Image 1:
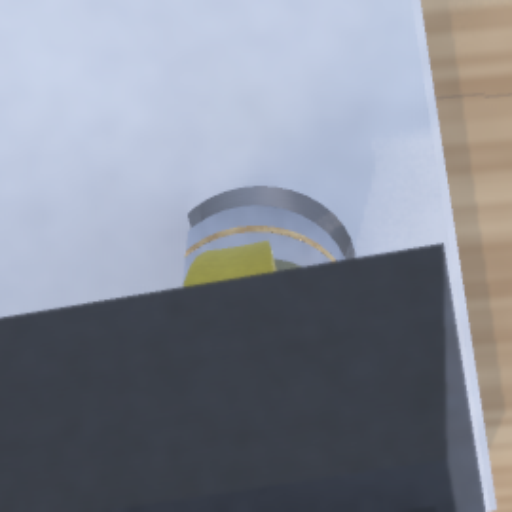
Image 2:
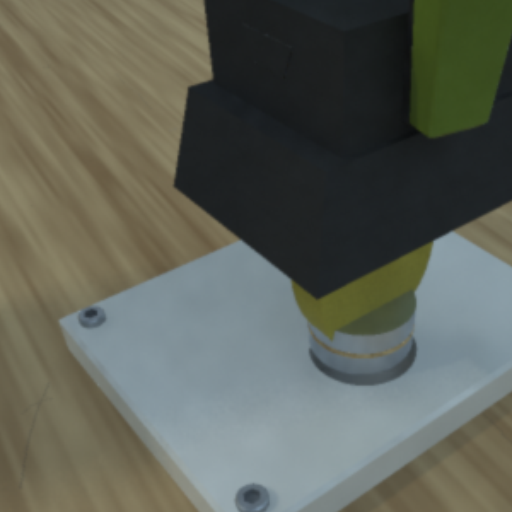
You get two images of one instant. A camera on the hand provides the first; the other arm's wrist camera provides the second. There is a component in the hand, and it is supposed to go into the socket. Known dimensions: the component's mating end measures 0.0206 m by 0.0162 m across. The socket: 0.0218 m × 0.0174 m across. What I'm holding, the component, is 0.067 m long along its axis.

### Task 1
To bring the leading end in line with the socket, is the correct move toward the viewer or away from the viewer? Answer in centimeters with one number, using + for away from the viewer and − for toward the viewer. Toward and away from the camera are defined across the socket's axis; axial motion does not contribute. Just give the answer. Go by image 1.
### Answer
-0.04
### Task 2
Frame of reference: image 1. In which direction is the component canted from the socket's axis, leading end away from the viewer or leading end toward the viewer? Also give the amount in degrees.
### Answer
Away, 0.2°
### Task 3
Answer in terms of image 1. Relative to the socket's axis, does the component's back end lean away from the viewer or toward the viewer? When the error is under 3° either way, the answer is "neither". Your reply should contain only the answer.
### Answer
neither
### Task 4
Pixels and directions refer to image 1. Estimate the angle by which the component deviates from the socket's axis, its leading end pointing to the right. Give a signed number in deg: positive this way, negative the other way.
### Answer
+0.2
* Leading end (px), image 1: [256, 279]
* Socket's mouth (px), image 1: [260, 268]
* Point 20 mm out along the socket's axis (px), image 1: [261, 390]
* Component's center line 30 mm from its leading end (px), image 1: [256, 485]
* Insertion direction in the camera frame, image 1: [0.00, -0.43, 0.90]
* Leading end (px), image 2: [360, 340]
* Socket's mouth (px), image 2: [362, 346]
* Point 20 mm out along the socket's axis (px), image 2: [366, 265]
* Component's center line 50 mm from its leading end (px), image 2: [371, 92]
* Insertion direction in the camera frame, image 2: [0.01, 0.70, 0.71]
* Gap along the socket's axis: 0.16 cm
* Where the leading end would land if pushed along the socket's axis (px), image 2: [359, 346]
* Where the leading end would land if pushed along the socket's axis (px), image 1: [256, 271]
